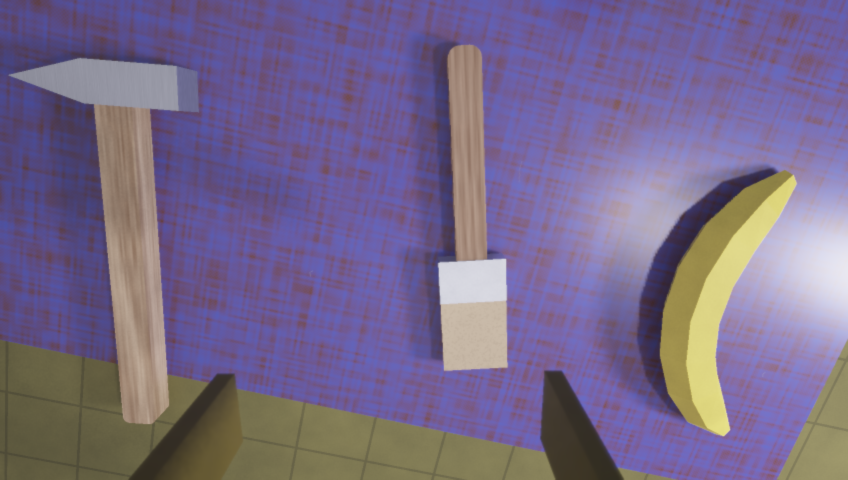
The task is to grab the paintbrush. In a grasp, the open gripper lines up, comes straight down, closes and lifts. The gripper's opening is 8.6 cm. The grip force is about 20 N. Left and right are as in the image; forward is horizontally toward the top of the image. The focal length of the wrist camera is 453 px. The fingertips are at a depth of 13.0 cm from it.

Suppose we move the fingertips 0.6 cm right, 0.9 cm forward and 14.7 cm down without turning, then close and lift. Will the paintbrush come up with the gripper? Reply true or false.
false
